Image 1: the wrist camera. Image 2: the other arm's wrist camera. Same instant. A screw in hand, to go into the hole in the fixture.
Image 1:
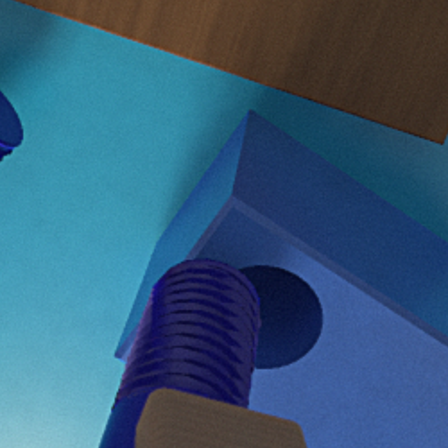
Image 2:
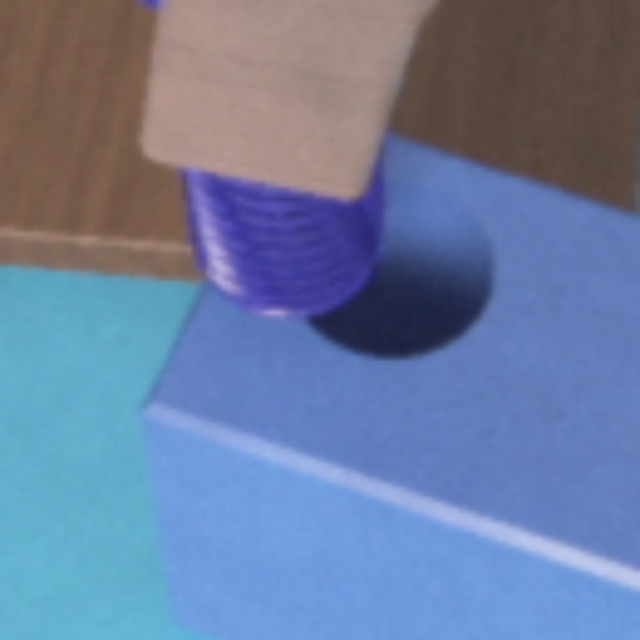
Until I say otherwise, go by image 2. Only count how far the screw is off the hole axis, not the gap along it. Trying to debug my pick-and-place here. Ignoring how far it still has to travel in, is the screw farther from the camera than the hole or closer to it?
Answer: Farther
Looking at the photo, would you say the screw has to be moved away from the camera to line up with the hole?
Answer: No
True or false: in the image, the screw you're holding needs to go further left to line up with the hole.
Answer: False
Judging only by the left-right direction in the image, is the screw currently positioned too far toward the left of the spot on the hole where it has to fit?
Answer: Yes
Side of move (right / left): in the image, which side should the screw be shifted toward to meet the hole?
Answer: Right
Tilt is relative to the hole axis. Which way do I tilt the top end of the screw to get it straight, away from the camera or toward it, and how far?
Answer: Away from the camera, 4 degrees
